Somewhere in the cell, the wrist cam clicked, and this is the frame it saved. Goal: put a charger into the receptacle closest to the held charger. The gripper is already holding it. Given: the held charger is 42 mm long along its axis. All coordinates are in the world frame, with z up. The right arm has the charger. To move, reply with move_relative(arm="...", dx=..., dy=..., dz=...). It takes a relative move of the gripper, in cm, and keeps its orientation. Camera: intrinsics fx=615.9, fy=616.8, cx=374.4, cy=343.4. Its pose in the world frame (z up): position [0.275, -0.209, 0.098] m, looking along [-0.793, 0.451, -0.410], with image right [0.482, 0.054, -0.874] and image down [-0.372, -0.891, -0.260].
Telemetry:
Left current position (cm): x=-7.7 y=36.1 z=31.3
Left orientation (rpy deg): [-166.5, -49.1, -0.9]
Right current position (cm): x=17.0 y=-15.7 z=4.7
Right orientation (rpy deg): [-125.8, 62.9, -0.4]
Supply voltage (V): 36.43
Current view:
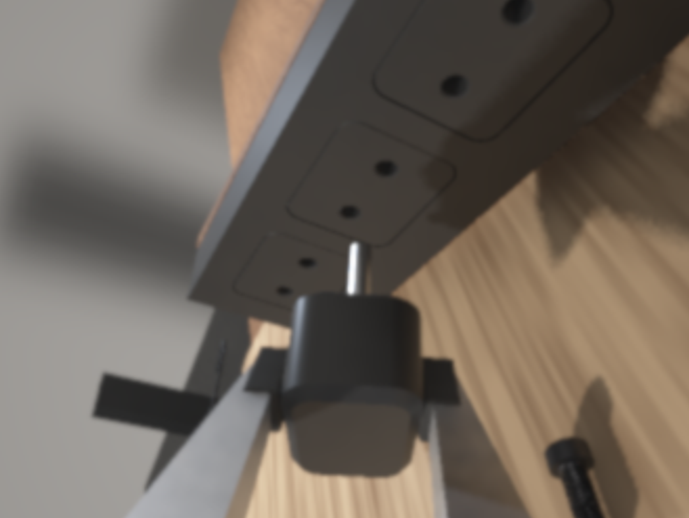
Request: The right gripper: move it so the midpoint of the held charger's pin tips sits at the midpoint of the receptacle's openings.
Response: move_relative(arm="right", dx=0.0, dy=2.5, dz=0.0)

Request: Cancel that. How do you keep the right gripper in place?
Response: move_relative(arm="right", dx=0.0, dy=0.0, dz=0.0)
